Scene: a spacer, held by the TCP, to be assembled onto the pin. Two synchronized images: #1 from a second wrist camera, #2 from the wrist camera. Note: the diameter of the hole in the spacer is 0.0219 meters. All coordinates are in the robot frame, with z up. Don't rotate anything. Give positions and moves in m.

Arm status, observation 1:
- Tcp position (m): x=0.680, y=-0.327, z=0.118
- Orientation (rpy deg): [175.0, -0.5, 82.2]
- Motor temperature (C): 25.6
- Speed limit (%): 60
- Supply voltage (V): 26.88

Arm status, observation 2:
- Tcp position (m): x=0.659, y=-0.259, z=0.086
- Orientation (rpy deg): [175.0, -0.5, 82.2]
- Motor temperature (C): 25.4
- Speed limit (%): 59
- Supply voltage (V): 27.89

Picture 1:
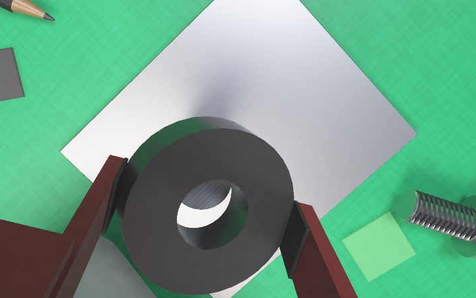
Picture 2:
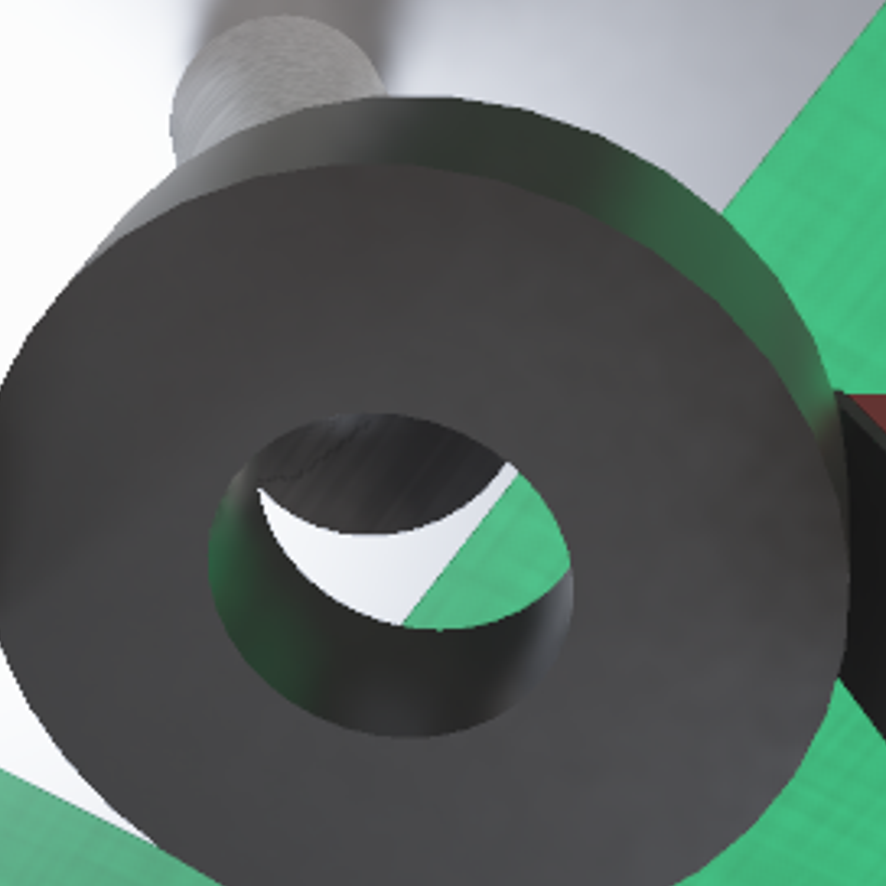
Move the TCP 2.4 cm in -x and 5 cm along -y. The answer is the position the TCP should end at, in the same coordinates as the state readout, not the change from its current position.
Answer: x=0.635, y=-0.309, z=0.086
